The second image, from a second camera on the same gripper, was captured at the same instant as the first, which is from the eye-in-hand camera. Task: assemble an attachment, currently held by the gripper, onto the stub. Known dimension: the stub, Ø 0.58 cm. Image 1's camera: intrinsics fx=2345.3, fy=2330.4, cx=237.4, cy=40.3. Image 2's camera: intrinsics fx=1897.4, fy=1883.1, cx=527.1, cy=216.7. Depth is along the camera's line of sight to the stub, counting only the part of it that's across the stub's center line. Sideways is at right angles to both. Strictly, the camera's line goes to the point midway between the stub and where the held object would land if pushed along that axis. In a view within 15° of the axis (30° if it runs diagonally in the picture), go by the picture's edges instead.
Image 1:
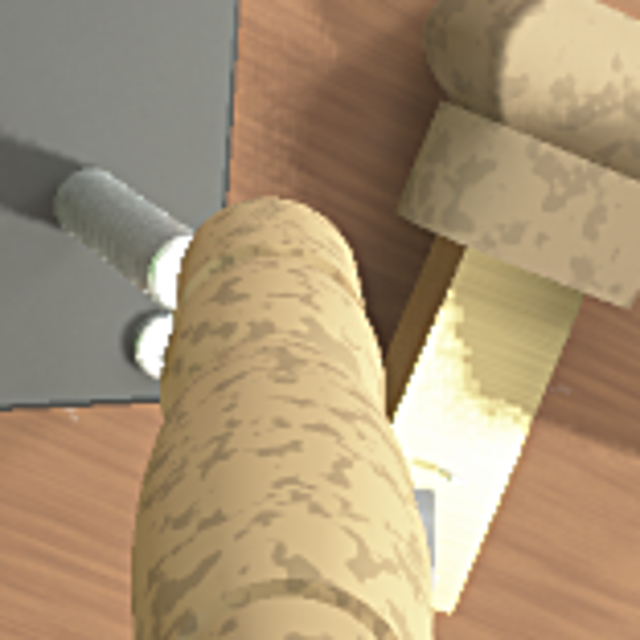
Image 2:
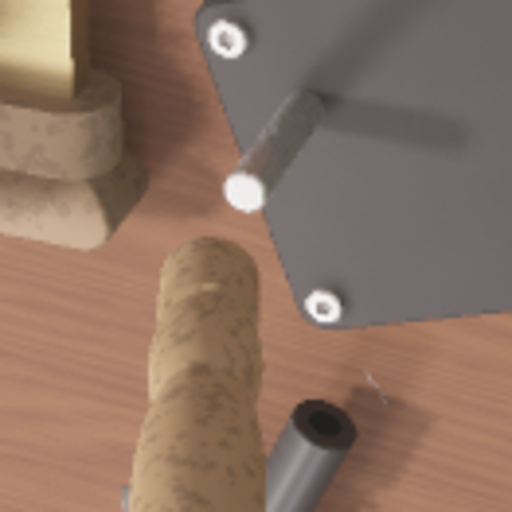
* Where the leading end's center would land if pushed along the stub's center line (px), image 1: [187, 230]
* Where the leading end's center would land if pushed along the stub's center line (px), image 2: [254, 216]
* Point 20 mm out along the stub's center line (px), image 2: [187, 274]
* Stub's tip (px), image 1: [187, 276]
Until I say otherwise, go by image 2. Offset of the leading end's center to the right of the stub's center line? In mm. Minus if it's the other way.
2.7
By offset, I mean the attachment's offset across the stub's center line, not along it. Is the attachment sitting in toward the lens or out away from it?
out
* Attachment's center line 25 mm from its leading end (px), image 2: [205, 380]
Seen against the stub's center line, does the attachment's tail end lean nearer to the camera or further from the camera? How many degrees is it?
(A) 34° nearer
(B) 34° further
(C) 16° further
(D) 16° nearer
D
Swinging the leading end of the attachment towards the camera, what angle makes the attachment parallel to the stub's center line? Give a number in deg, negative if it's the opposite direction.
16
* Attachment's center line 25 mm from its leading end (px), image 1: [272, 397]
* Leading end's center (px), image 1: [266, 284]
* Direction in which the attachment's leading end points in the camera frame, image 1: [0.00, -0.15, 0.99]
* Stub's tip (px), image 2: [244, 193]
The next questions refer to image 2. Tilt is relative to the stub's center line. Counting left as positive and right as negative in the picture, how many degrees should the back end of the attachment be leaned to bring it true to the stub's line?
13°
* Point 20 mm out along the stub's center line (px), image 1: [290, 351]
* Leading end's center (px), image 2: [210, 279]
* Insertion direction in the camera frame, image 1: [-0.35, -0.15, 0.92]
